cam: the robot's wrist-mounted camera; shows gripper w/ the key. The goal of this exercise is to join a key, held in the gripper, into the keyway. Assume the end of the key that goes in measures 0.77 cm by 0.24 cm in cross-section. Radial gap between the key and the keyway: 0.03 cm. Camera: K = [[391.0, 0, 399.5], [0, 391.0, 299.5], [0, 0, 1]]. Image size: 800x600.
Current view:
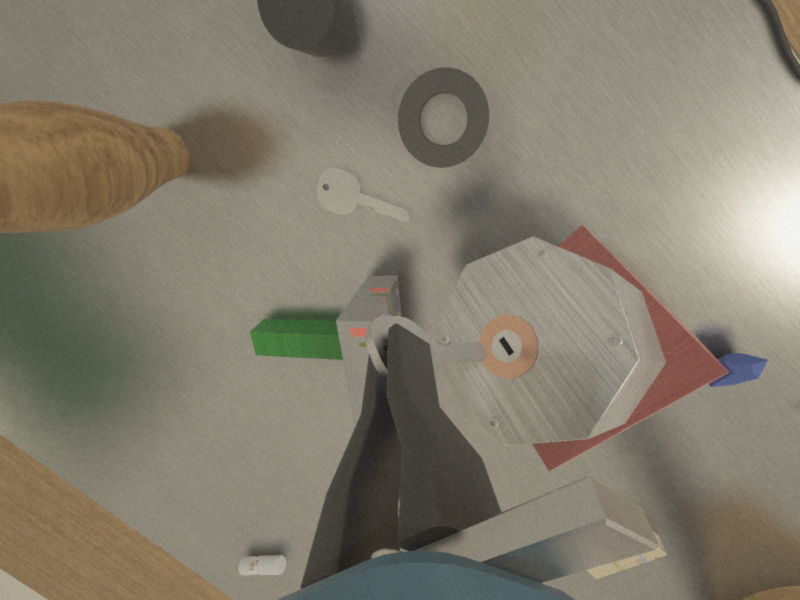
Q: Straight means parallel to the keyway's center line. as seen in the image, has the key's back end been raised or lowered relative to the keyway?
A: it's been lowered.
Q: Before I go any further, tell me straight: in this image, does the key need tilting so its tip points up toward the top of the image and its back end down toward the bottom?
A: No
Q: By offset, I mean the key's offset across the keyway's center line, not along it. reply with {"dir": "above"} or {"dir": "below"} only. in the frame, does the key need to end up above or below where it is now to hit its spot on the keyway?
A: {"dir": "above"}
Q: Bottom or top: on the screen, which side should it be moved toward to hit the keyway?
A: top
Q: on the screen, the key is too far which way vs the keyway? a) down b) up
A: a
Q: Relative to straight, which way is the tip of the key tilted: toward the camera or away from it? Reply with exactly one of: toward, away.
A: toward
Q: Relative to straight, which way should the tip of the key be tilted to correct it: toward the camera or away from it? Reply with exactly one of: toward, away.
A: away
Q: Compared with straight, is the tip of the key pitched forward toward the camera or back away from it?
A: The tip is pitched forward toward the camera.
